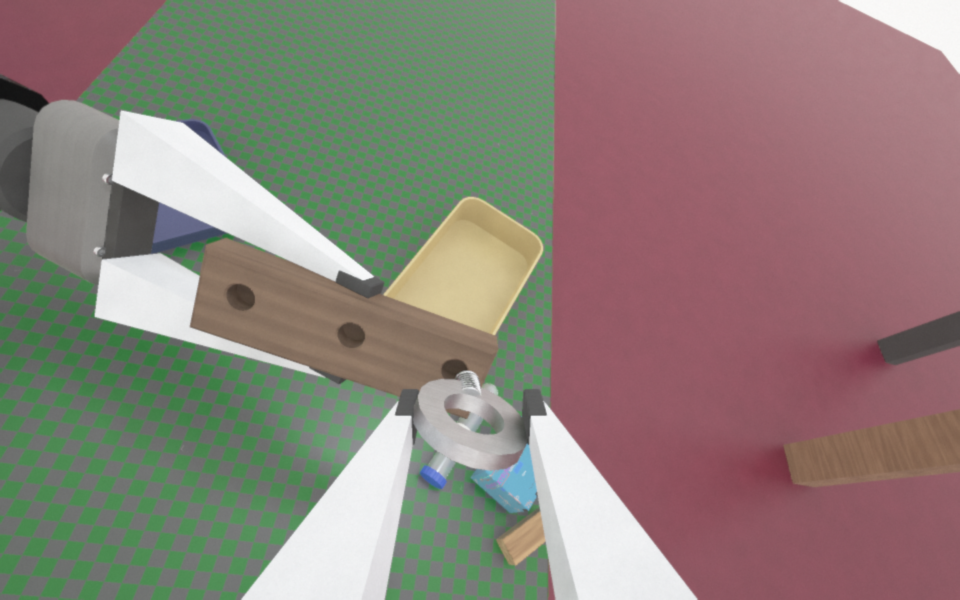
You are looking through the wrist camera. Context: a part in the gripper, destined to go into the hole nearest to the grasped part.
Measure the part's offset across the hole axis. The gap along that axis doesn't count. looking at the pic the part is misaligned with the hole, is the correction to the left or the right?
to the left
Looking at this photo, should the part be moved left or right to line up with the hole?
It should be moved left.
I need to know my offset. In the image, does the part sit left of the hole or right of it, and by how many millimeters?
Right of it, 4.9 mm
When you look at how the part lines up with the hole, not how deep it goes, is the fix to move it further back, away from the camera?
Yes
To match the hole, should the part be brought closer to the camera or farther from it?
Farther
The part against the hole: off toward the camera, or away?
toward the camera
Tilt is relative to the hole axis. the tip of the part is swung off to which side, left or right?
left
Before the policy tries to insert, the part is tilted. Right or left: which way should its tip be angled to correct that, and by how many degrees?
Right, 4 degrees
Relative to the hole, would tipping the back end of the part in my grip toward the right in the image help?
No
